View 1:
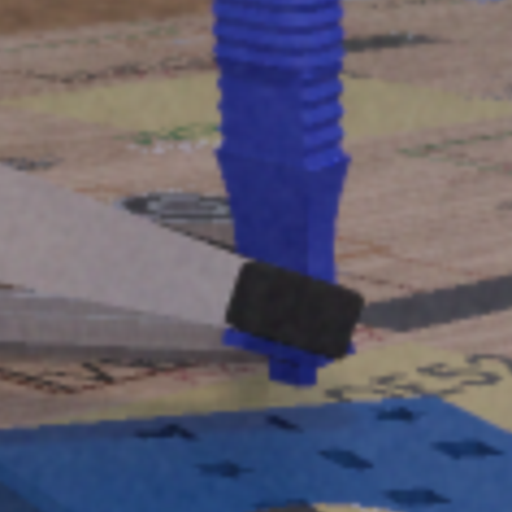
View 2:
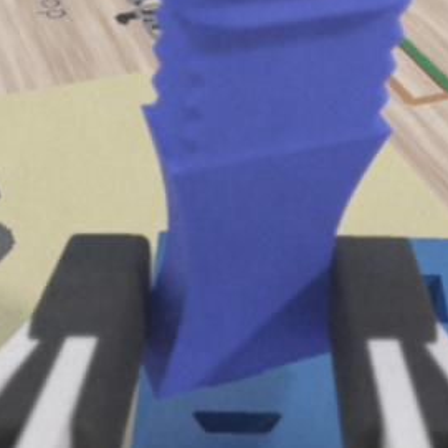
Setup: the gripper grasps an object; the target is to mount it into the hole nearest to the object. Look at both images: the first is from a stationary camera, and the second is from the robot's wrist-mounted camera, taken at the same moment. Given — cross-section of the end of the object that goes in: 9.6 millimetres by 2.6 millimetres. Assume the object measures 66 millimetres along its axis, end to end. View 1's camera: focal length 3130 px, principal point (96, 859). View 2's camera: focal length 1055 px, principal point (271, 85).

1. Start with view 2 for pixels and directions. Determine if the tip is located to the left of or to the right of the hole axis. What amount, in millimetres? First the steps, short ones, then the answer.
Tip at (231, 372), hole at (237, 422)
Gap along the axis ≈ 6.6 mm
Pushed straight in, it lands at (230, 413)
Its miss has a component of 7.3 px left
Scale that way ≈ 8.89 px/mm
Offset = 7.3 / 8.89 = 0.8 mm
Answer: 0.8 mm left
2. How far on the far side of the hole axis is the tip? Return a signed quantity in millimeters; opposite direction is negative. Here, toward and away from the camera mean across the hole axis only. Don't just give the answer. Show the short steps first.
View 2: tip at (231, 372), hole at (237, 422)
View 1: tip at (289, 381), hole at (282, 424)
Let g be the gap along the axis, d the offset away from view 2's camera, and s the offset to the right in view 2
s ≈ -0.8 mm
In view 2 it looks 5.2 mm out along the axis: 0.66 g + 0.76 d = 5.2
In view 1 it looks 6.7 mm out along the axis: 0.97 g + 0.11 d - 0.22 s = 6.7
Solving: g = 6.6 mm, d = 1.1 mm
Answer: 1.1
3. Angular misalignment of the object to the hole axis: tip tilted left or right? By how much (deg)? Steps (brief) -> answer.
Tip at (231, 372)
30 mm back along its center line: (259, 174)
If it were straight, that would be at (239, 147)
The difference has a component of 20.5 px right
At about 10.69 px/mm, that's 20.5 / 10.69 = 1.9 mm
Its rear end leans asin(1.9 / 30) = 4° that way, so its tip points left
Answer: 4° left
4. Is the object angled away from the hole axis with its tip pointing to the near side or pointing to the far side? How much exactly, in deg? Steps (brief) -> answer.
If it were straight, the object would be seen about 43° from end-on
It's seen about 36° from end-on
Its rear end leans 43 - 36 = 7° to the near side, so its tip points to the far side
Answer: 7° to the far side
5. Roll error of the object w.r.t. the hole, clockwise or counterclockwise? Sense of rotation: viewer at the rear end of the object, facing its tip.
Counterclockwise
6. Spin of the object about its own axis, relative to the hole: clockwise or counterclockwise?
Counterclockwise
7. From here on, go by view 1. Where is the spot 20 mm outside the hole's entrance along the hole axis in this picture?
(289, 299)
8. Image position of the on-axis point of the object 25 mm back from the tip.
(284, 228)
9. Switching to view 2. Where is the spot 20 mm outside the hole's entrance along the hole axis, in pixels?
(242, 287)
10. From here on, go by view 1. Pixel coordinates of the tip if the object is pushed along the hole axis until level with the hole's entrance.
(286, 422)
